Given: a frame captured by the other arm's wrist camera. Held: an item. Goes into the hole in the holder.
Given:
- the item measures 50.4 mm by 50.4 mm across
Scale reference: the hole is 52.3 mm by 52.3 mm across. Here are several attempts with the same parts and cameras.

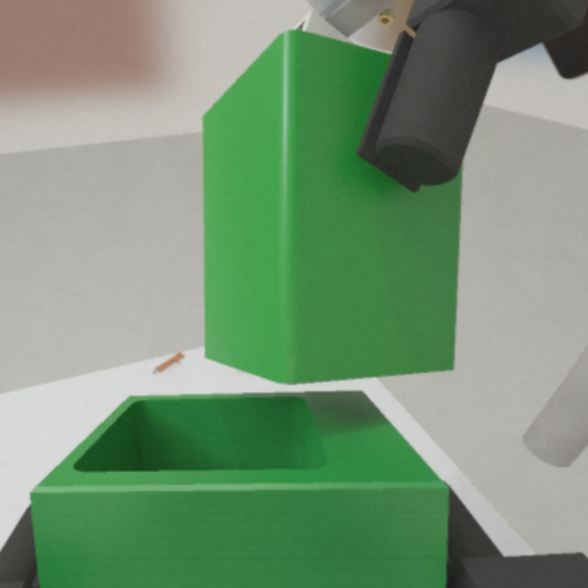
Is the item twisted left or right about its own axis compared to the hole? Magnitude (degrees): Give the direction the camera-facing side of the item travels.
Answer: Right, 27°

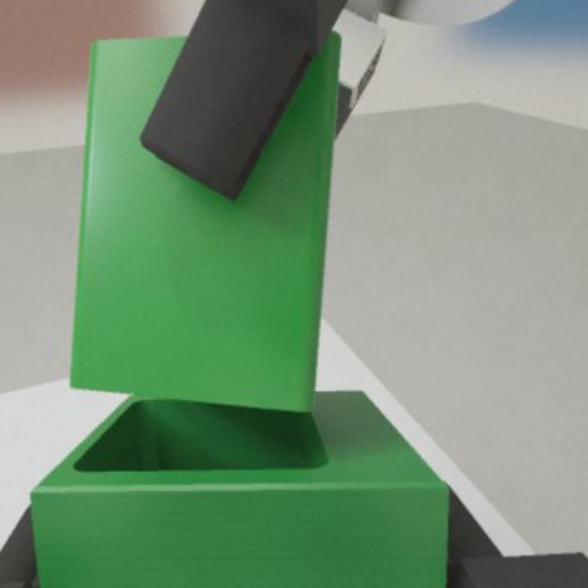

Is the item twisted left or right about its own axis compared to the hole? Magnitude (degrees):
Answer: Left, 8°

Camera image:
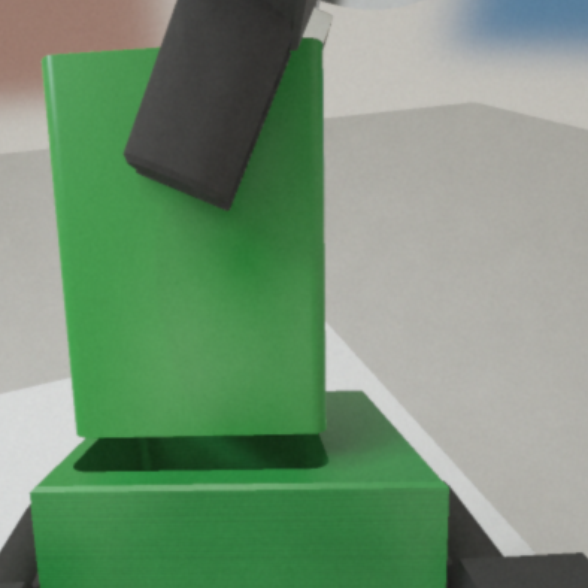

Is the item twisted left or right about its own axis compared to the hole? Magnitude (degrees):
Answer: 0°

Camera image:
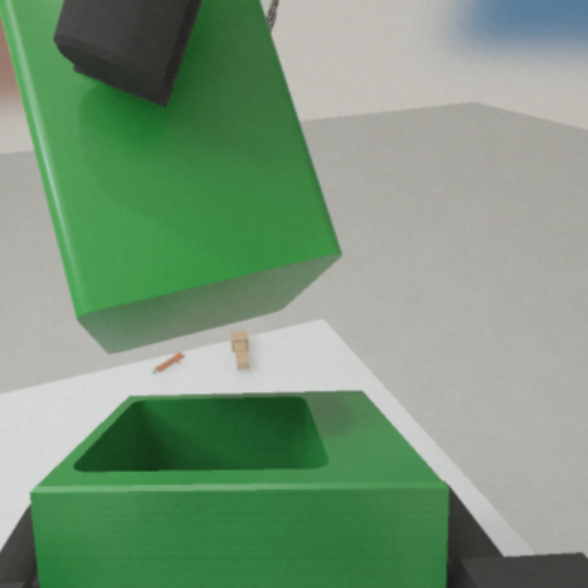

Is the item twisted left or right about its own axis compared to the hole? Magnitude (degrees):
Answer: Right, 14°

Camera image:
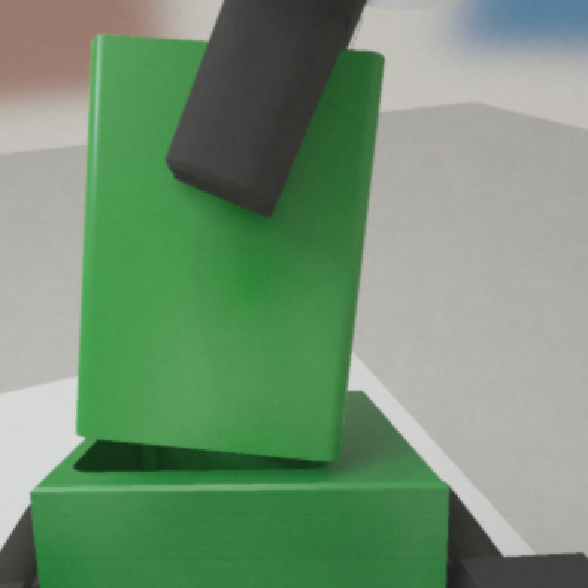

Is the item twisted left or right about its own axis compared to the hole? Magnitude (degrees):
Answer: 0°

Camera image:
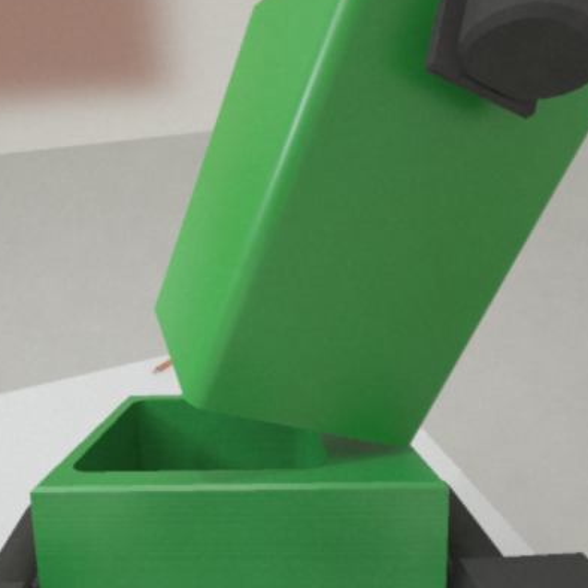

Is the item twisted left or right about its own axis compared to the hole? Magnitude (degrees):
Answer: Right, 21°

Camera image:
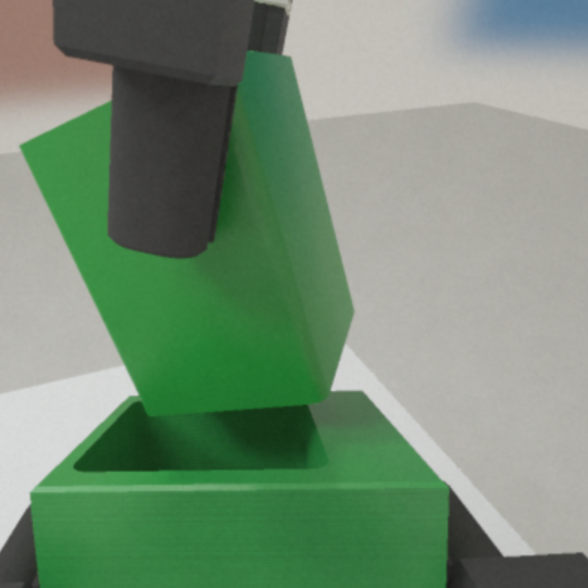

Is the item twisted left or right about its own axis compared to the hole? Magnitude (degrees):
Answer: Left, 21°
